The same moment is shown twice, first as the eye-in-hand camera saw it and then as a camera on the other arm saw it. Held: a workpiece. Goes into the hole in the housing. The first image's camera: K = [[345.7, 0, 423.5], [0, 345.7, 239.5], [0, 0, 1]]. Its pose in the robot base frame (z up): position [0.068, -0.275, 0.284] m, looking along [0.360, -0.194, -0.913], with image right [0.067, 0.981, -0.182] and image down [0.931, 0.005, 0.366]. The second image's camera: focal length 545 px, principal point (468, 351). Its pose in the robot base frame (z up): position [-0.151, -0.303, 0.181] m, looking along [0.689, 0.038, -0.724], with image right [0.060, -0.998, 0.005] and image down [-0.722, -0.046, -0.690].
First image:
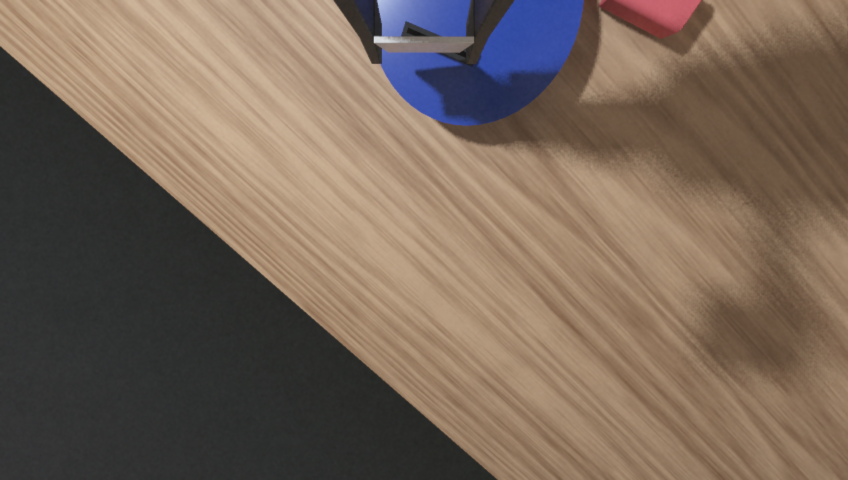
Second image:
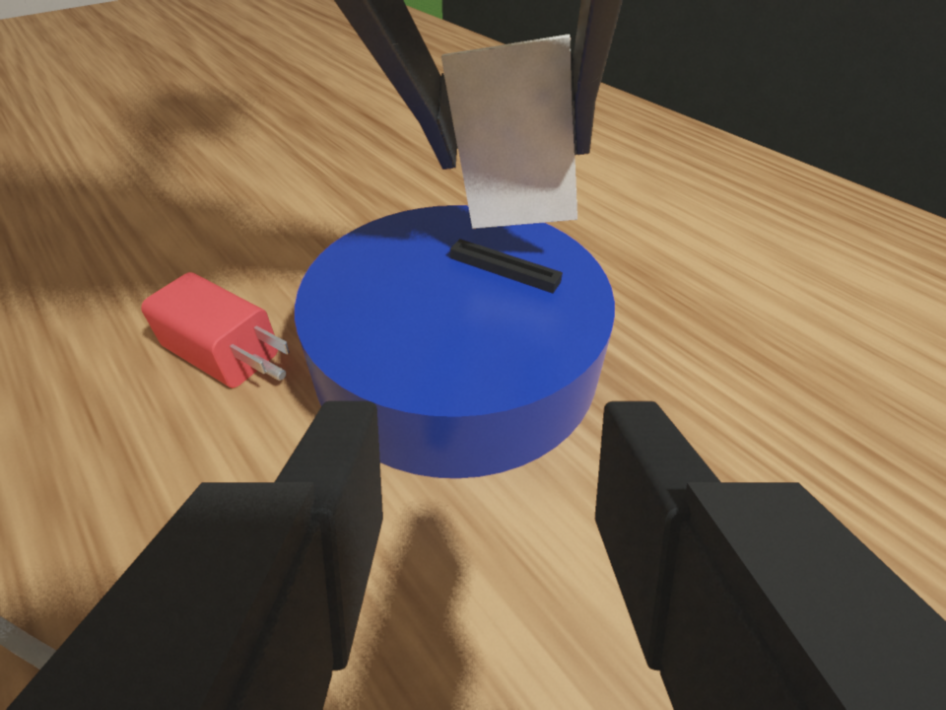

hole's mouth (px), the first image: (438, 43)
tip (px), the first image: (424, 50)
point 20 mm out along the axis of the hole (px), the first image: (433, 38)
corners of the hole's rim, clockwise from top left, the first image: (408, 27), (471, 54), (469, 59), (406, 32)
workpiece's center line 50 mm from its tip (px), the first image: (424, 42)
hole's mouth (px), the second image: (504, 259)
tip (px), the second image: (524, 222)
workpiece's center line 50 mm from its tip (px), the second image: (509, 91)
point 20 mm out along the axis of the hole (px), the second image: (507, 217)
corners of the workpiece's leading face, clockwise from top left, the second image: (473, 225), (577, 216), (577, 219), (472, 228)
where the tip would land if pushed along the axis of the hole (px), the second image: (521, 253)
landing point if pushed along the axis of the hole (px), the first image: (428, 53)
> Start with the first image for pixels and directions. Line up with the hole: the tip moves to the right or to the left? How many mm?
right, 6.5 mm
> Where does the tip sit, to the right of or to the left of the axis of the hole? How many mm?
left, 6.5 mm
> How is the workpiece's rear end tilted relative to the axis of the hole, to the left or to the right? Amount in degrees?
right, 10°
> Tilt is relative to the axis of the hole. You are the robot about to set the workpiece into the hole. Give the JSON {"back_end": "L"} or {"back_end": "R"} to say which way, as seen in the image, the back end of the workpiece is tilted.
{"back_end": "R"}
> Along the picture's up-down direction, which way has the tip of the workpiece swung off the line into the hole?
Upward
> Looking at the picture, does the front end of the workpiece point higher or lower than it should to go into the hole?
higher
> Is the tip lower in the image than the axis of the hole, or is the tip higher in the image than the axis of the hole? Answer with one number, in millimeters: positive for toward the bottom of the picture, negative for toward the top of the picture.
5.3
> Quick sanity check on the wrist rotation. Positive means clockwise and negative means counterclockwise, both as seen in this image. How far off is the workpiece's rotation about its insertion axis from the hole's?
-21°
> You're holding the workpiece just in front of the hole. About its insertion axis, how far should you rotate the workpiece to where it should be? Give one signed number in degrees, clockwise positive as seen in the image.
+21°
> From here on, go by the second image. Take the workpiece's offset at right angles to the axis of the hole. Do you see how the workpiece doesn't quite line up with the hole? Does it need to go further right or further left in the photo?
It needs to go further left.
